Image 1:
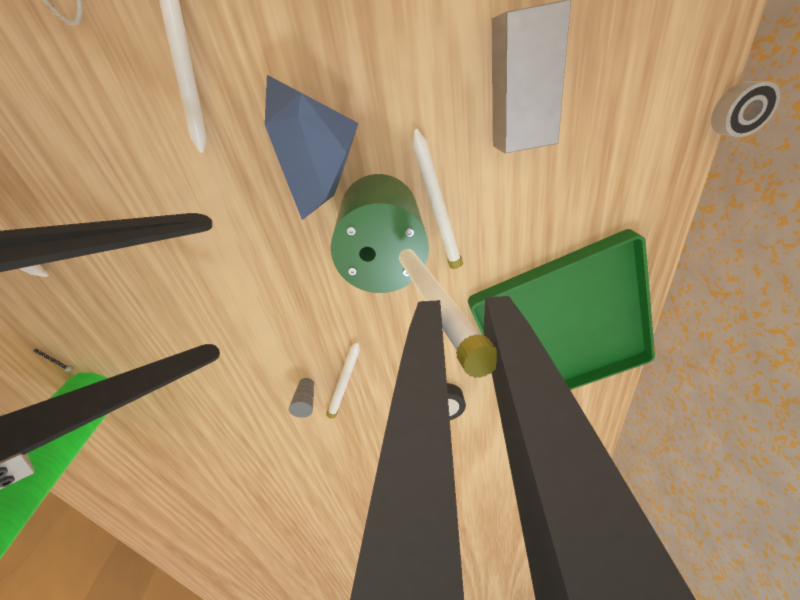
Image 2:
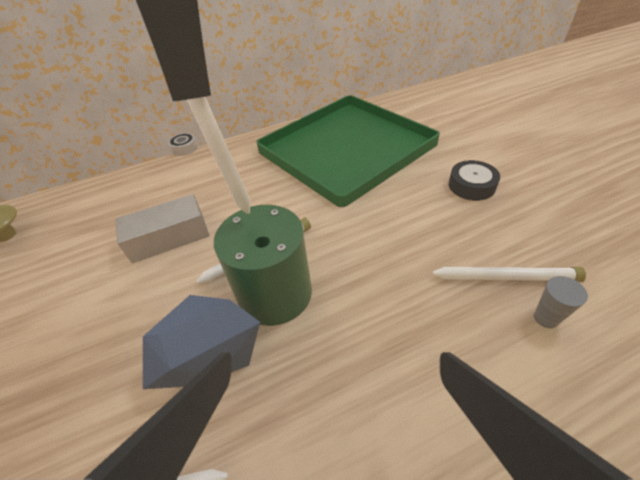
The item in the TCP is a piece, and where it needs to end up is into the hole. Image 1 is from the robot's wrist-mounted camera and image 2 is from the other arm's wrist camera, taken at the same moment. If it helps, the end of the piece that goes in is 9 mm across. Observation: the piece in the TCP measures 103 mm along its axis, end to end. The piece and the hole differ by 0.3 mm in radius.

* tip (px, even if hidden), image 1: (403, 252)
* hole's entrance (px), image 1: (367, 254)
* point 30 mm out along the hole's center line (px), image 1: (366, 280)
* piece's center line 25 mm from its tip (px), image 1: (415, 268)
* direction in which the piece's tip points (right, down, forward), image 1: [-0.21, -0.43, 0.88]
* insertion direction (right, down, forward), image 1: [-0.06, -0.55, 0.83]
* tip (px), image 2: (248, 212)
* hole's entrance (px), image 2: (262, 241)
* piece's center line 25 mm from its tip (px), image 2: (232, 179)
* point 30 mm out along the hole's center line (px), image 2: (251, 205)
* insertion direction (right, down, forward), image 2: [0.07, 0.68, 0.73]
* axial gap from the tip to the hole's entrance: 8 mm
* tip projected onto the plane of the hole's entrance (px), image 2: (250, 221)
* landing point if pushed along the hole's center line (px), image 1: (402, 246)
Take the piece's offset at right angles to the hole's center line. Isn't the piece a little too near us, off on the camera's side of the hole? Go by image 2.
No
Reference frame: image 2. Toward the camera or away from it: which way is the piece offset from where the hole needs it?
Away
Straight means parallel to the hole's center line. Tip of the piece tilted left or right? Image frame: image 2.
Right
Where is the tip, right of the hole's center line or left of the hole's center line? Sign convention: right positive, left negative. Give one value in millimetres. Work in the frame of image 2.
-3
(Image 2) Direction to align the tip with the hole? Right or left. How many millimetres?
3 mm right
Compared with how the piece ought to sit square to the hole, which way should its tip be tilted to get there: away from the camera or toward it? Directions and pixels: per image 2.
Away from the camera
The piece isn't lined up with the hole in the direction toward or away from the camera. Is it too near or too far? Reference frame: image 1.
Too near
